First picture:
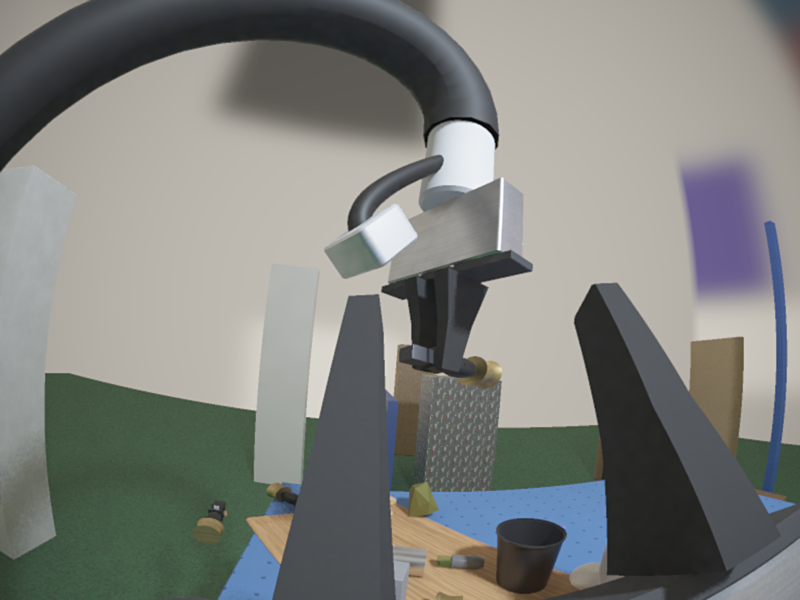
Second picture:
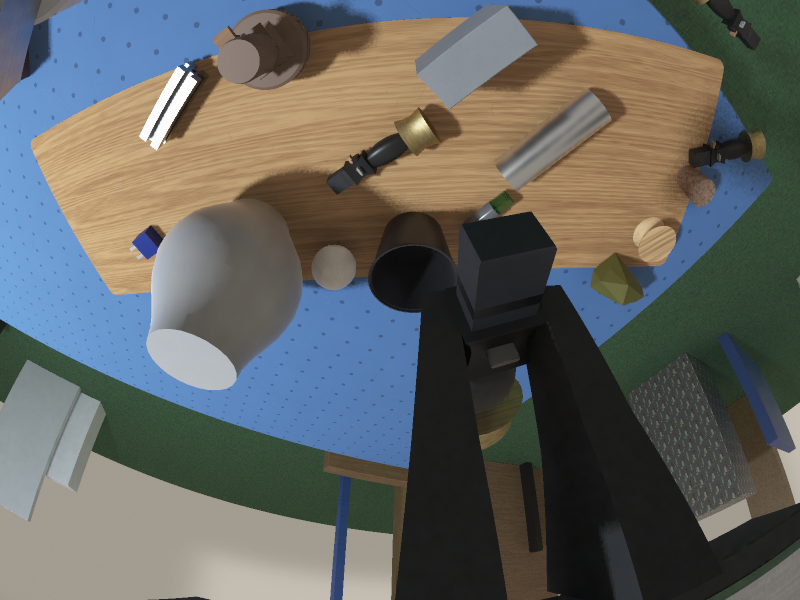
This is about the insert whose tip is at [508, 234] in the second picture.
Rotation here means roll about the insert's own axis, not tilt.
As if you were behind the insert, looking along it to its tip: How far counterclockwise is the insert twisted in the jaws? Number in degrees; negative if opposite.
-11

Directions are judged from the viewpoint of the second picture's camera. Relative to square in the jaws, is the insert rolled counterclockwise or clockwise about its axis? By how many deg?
counterclockwise, 11°

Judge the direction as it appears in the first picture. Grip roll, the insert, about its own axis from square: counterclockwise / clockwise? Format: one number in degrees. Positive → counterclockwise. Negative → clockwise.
11
